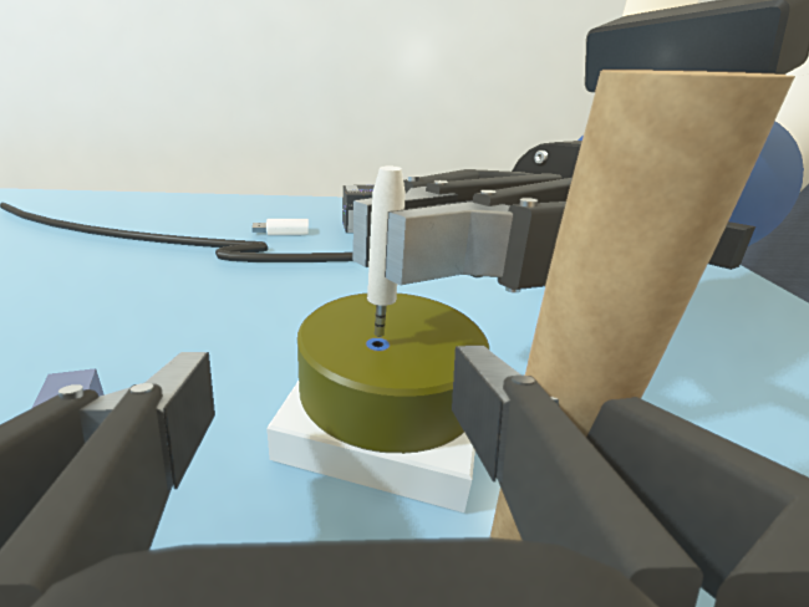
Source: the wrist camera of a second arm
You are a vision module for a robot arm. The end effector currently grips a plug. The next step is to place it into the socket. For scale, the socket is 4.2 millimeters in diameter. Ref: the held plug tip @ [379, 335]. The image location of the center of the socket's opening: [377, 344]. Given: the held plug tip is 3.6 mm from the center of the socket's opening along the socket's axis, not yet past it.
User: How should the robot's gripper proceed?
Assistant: It's lined up and straight, so guide it straight in.
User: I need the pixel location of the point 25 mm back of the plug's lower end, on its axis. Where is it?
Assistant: [383, 267]
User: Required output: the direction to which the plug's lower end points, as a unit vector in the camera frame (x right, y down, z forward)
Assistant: [-0.01, 0.86, 0.51]
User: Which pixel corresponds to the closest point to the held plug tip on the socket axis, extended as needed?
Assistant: [378, 335]
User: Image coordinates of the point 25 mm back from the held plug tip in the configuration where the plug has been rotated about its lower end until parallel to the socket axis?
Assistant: [384, 267]
